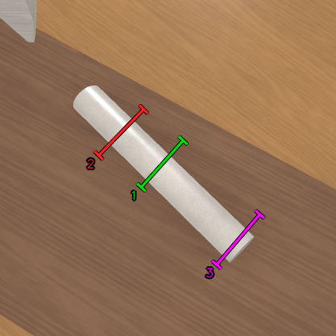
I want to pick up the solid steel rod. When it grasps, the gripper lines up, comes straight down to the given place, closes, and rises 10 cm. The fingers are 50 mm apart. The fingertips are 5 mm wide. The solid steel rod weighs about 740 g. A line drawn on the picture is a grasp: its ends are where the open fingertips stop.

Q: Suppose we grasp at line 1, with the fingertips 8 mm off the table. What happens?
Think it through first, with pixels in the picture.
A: Open fingertips: [141, 187] and [183, 140]
Way in: clear.
The fingers overlap it by 18 mm from their tips.
Width at the pads: 26 mm
Once gripped, the pads press on it about 5° from head-on.
Weight: about 740 g
Center of mass: [161, 170], 5 mm horizontally from the middle of where it's gripped
The pads can hold that.
Answer: It's held firmly, and lifts cleanly.
